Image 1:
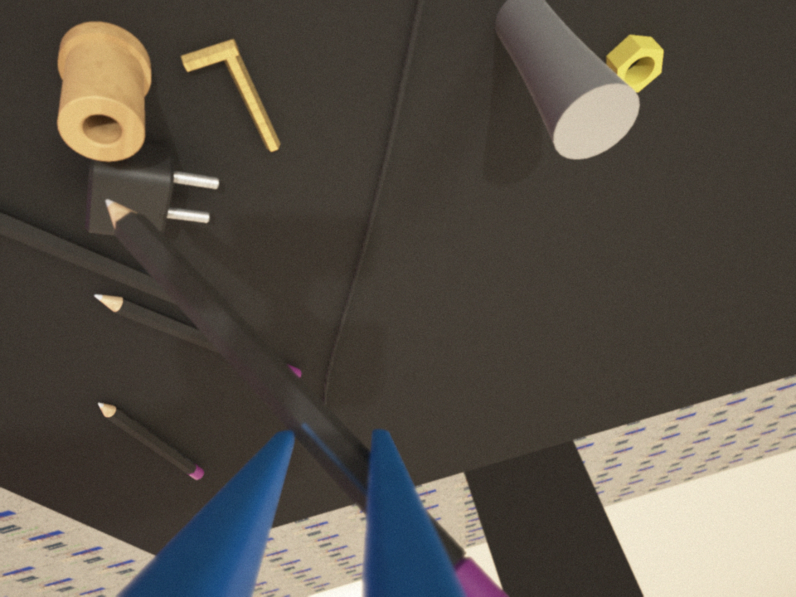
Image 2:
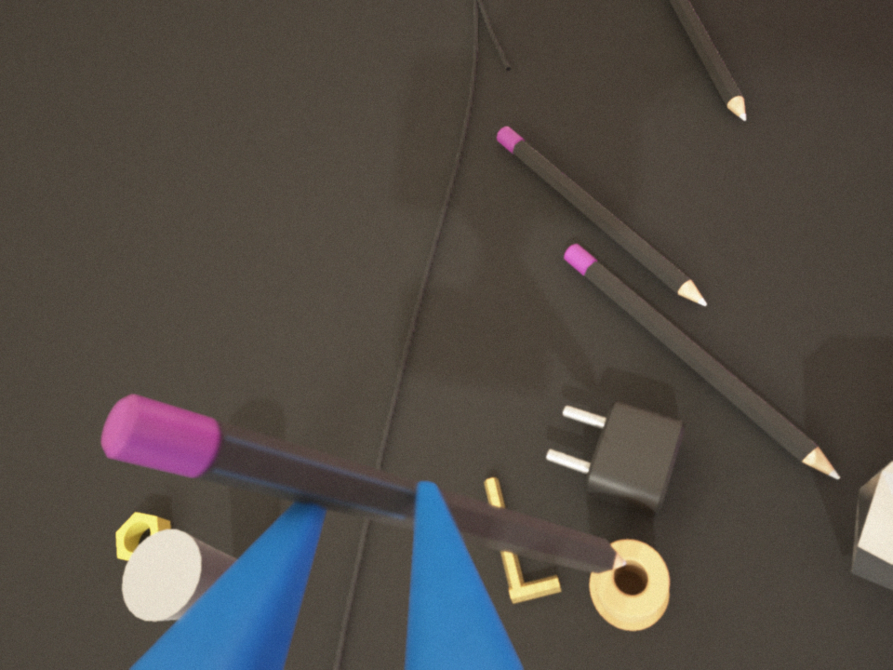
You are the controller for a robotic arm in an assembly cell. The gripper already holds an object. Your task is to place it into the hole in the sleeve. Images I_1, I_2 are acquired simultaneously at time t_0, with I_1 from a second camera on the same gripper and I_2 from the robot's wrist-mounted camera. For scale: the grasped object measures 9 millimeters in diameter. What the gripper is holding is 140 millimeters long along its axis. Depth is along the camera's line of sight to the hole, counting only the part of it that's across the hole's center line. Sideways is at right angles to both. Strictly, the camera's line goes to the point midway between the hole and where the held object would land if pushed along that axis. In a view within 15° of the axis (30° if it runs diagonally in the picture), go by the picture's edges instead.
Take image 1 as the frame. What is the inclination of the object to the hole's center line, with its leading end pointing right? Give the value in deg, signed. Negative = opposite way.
-28

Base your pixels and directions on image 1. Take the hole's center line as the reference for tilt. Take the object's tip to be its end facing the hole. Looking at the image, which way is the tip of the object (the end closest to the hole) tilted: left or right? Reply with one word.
left

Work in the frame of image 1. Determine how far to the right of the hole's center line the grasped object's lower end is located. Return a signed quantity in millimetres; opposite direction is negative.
2.2

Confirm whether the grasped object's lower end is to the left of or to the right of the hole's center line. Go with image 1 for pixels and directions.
Right
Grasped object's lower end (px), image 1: (107, 200)
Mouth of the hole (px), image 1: (102, 131)
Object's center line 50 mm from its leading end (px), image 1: (214, 316)
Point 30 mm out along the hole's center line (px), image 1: (98, 201)
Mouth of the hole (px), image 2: (630, 577)
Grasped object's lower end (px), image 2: (624, 562)
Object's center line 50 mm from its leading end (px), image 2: (513, 532)
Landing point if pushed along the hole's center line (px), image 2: (623, 576)
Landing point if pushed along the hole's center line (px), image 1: (110, 131)
